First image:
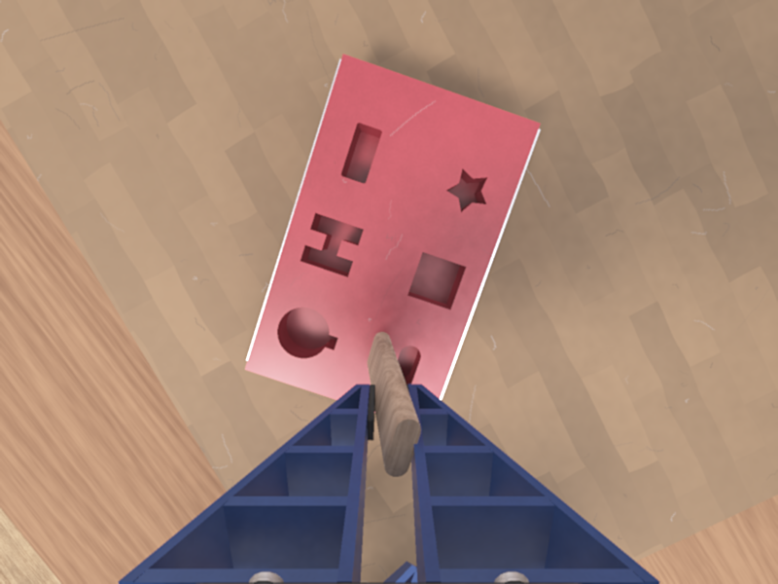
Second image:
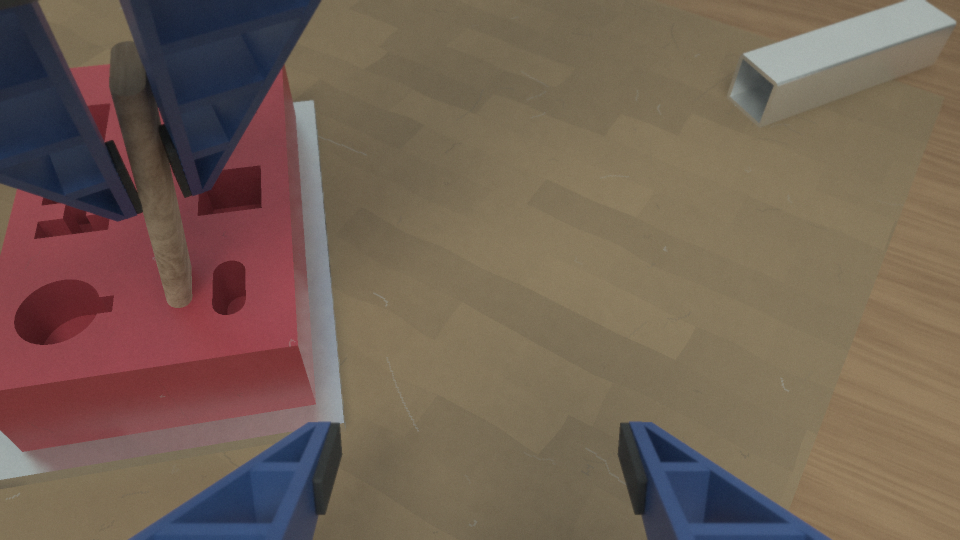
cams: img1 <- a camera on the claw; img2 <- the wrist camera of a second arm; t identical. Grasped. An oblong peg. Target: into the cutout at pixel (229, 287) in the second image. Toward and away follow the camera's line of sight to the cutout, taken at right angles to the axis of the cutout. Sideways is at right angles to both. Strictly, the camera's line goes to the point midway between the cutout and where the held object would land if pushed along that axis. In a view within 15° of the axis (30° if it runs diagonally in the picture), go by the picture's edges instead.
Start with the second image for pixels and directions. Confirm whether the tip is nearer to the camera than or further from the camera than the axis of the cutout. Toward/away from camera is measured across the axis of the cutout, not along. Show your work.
The second image: tip at x=179, y=282, cutout at x=229, y=287
The first image: tip at x=378, y=351, cutout at x=406, y=367
Let g be the gap along the axis, d the offset away from the second image's camera, and s the offset to the right in the second image
s ≈ -10.2 mm
In the second image it looks 5.1 mm out along the axis: 0.65 g + 0.76 d + 0.03 s = 5.1
In the first image it looks -6.8 mm out along the axis: 0.28 g - 0.96 d + 0.09 s = -6.8
Solving: g = 0.9 mm, d = 6.4 mm
Final answer: Further
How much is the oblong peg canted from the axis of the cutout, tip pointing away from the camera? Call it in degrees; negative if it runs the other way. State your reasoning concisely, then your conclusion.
Tip at x=179, y=282
50 mm back along its center line: x=143, y=132
If it were straight, that would be at x=104, y=124
The difference has a component of 16.6 px nearer to the camera
At about 3.27 px/mm, that's 16.6 / 3.27 = 5.1 mm
Its rear end leans asin(5.1 / 50) = 6° that way, so its tip points further from the camera
Final answer: 6
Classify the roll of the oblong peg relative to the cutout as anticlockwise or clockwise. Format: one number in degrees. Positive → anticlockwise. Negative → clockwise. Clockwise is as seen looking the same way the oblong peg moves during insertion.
3
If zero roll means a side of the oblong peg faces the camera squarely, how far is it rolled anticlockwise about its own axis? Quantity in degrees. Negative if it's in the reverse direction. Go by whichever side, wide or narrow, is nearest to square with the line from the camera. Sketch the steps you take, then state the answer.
Across its tip, its midline runs from x=166, y=283 to x=191, y=281
Square to the camera, that would run from x=166, y=285 to x=191, y=280
So it's rolled about 9° clockwise
Final answer: -9
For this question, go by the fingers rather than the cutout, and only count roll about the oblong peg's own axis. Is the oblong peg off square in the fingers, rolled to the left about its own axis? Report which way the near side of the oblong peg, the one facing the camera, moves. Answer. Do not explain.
Yes
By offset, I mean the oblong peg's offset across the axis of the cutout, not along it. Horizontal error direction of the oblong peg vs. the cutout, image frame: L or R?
L
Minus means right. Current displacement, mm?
10.2 mm
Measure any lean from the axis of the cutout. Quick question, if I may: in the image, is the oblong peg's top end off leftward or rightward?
It is off 7° rightward.
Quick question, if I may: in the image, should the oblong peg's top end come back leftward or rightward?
It should come back 7° leftward.
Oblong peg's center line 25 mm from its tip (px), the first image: x=385, y=378
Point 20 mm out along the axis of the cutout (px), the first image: x=407, y=384
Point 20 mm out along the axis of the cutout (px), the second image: x=207, y=232
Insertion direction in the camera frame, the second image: [-0.02, 0.63, 0.78]
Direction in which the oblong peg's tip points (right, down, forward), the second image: [-0.17, 0.59, 0.79]
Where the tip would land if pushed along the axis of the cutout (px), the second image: x=180, y=284
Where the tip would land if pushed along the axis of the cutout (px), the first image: x=378, y=350
